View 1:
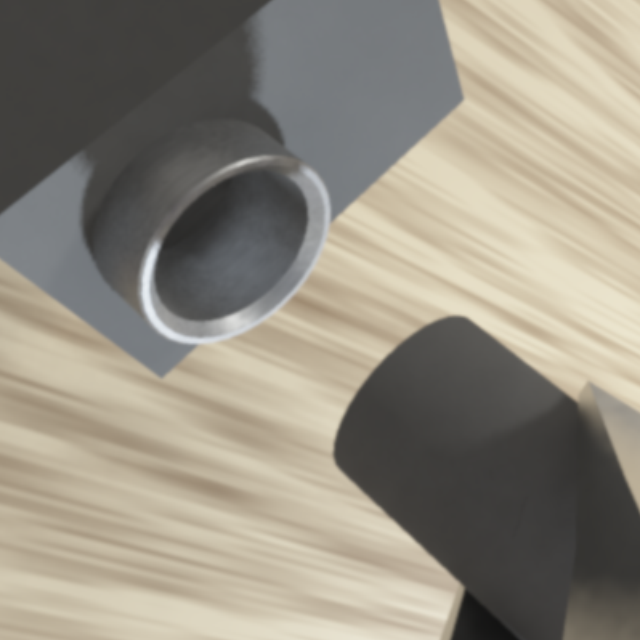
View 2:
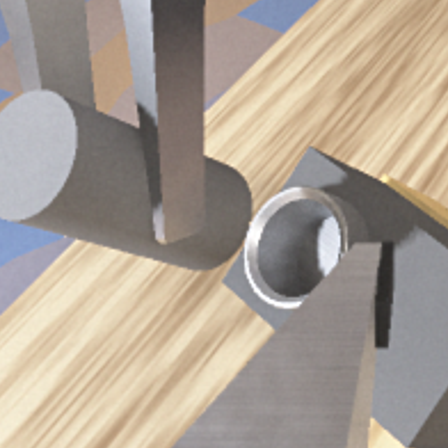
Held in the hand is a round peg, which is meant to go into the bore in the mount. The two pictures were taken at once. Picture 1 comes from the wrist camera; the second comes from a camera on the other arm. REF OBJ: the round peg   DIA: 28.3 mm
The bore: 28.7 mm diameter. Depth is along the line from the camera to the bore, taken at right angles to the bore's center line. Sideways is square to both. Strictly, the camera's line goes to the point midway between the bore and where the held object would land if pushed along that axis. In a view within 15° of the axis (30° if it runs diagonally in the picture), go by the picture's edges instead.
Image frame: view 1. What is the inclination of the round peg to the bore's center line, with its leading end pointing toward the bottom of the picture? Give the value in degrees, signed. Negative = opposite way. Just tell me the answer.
0.0
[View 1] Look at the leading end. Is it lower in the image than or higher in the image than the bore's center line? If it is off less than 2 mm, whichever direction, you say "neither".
neither
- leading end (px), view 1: [410, 396]
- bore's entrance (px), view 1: [244, 254]
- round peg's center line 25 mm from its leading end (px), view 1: [540, 506]
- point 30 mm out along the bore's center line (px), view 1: [370, 361]
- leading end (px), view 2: [207, 216]
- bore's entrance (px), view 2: [293, 246]
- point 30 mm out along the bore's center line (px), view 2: [228, 223]
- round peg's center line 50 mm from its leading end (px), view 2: [59, 165]
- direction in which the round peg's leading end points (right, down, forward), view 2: [0.46, 0.24, 0.86]
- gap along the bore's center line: 38.6 mm
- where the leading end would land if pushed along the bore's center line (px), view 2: [293, 246]
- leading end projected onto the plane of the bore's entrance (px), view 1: [244, 255]
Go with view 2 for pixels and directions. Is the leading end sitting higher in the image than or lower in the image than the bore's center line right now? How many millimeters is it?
0.0 mm
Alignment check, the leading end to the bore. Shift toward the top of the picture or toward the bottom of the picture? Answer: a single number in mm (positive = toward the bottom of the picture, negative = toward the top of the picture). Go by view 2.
0.0
